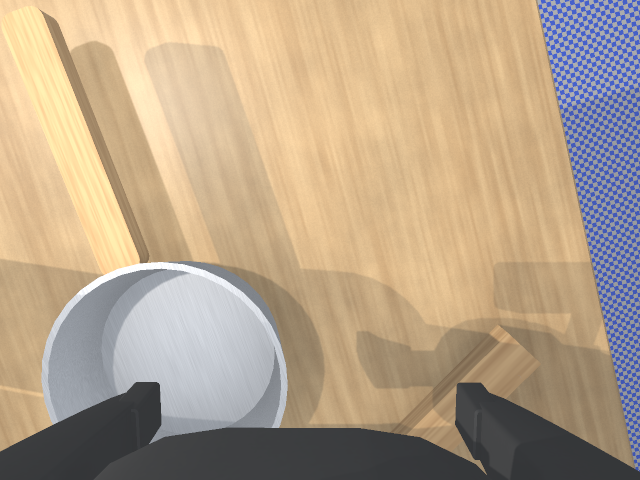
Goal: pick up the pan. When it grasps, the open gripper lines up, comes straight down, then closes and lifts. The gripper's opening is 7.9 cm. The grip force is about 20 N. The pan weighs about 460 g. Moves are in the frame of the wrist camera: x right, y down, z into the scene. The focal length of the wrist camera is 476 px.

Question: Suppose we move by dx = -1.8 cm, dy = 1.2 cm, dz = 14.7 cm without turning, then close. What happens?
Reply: It swings in the fingers, since they grip too far from its center of mass.

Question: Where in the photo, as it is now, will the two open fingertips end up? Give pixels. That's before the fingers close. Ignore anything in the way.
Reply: (214, 337) and (351, 337)

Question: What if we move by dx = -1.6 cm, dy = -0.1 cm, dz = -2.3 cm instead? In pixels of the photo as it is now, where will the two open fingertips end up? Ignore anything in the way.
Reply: (54, 436) and (413, 437)

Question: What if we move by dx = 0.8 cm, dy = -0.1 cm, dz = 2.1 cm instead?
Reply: (209, 379) and (462, 379)

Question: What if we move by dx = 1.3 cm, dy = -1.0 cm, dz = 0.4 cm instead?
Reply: (211, 363) and (497, 364)

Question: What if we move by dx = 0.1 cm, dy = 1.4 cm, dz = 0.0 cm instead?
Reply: (166, 457) and (460, 457)
